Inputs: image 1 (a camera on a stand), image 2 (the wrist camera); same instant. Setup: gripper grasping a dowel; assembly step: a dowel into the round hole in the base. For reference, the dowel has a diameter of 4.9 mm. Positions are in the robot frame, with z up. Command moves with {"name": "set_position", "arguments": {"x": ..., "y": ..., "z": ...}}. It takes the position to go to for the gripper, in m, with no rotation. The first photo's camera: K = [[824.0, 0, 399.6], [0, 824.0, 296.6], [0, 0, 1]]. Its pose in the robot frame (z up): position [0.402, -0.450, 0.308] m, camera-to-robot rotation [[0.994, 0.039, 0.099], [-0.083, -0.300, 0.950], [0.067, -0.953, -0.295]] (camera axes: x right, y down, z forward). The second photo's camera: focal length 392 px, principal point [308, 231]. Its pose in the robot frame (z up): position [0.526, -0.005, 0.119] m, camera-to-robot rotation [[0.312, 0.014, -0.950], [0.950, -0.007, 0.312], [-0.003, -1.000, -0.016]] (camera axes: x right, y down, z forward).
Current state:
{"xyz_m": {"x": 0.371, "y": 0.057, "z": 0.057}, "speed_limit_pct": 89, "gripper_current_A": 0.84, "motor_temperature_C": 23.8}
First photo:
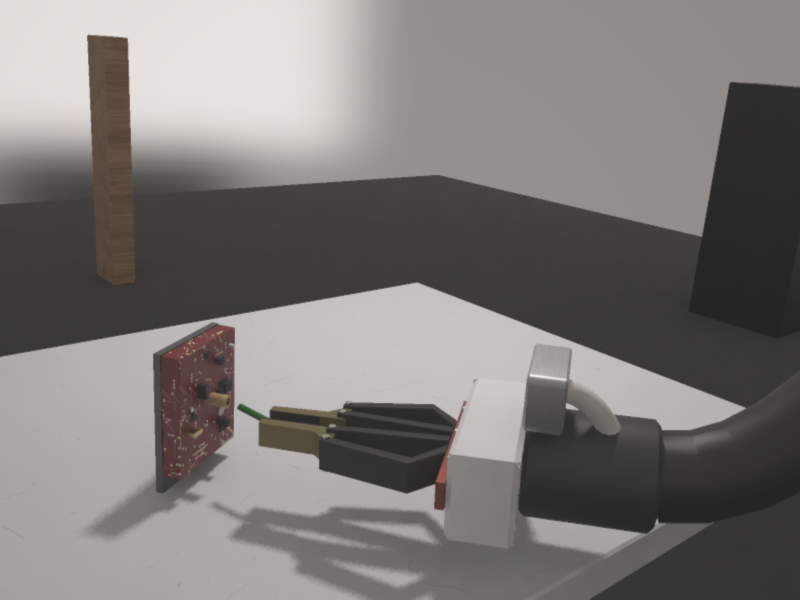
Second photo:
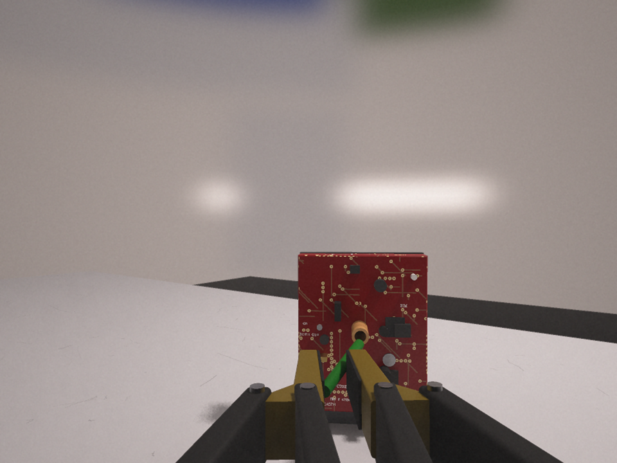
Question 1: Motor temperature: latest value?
23.8 C
